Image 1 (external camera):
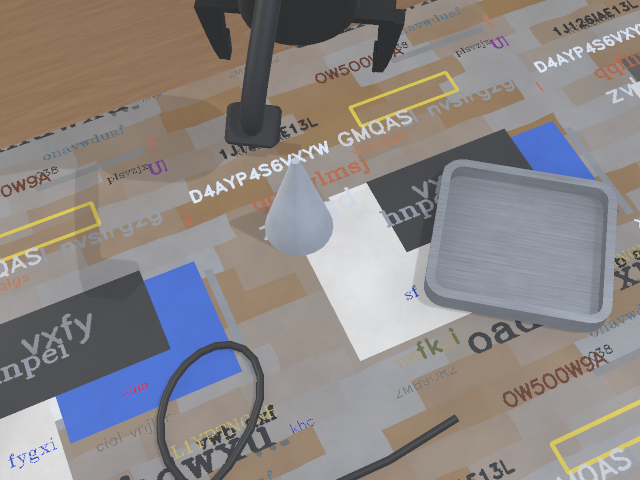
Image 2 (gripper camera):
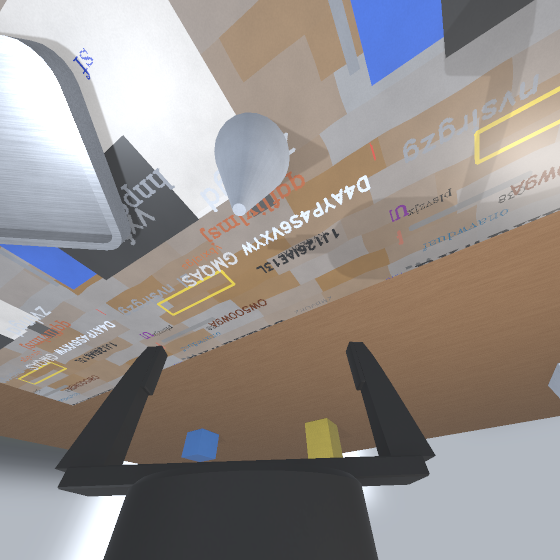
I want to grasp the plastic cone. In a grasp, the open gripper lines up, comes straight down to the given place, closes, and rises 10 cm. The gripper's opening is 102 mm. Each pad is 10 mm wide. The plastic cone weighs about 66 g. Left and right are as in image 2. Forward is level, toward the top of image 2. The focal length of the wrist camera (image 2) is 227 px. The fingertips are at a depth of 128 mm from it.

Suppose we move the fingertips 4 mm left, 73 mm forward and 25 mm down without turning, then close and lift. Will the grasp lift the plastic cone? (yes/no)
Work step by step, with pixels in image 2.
Open fingertips: [120, 204] and [355, 203]
Their height above the table: 84 mm
Way in: clear.
The fingers overlap it by 4 mm from their tips.
Width at the pads: 7 mm
Once gripped, the pads press on it about 15° from head-on.
Weight: about 66 g
Center of mass: [249, 168], 1 mm horizontally from the middle of where it's gripped
The pads can hold that.
Answer: yes

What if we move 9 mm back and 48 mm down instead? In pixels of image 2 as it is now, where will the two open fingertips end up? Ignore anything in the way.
[192, 300] and [328, 298]

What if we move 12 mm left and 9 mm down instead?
[150, 336] and [323, 333]

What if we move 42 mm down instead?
[186, 296] and [332, 294]

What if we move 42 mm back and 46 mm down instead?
[201, 328] and [323, 326]
